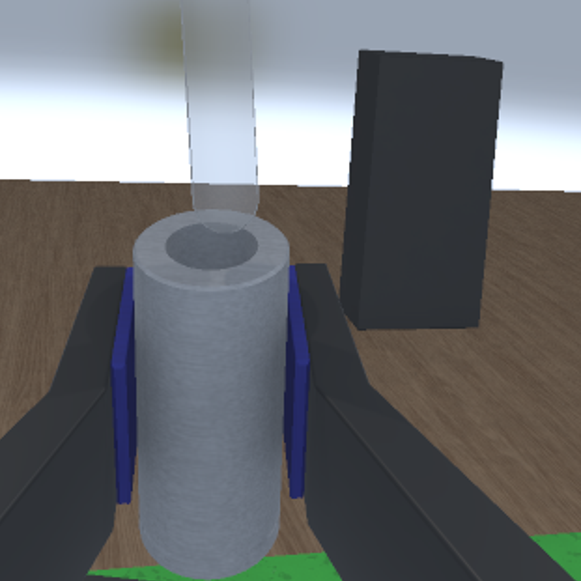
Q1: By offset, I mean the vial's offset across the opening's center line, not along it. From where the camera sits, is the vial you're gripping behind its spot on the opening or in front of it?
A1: In front
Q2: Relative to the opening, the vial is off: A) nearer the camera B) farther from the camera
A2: A
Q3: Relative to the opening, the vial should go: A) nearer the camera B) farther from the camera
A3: B
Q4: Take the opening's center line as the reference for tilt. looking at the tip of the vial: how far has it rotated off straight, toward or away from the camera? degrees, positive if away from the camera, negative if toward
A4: -9.5°
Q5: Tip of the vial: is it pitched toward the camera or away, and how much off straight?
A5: Toward, 9.5°
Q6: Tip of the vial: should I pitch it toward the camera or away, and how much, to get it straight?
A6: Away, 9.5°
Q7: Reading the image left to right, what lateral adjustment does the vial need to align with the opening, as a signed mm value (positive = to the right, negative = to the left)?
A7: -1.9 mm
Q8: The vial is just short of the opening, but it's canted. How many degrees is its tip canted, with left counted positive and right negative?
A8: -3.6°
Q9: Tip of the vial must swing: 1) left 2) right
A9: 1
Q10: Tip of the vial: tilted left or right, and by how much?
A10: Right by 3.6°
